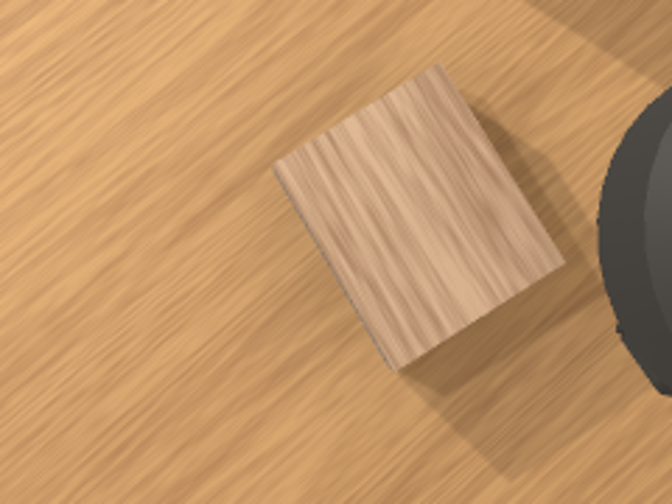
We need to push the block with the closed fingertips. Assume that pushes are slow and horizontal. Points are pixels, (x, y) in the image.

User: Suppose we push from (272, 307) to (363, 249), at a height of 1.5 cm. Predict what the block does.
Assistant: It slides along with almost no turn.
